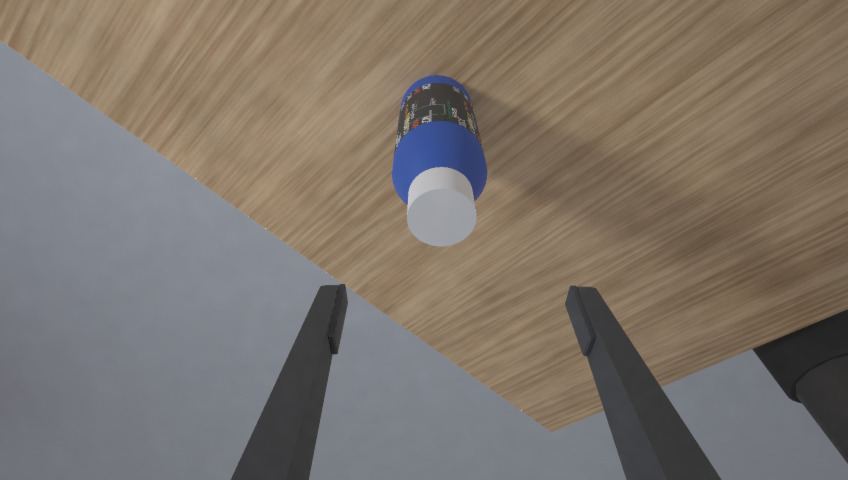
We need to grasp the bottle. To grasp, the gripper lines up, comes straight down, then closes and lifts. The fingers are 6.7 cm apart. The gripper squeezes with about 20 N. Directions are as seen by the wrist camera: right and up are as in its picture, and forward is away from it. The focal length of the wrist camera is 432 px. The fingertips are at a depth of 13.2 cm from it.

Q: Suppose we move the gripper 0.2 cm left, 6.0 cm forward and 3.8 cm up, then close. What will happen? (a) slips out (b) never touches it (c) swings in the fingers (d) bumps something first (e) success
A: e

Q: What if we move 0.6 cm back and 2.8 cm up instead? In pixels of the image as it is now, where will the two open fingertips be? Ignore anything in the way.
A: [343, 199] and [573, 200]

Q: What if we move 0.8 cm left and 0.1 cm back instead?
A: [320, 293] and [542, 294]
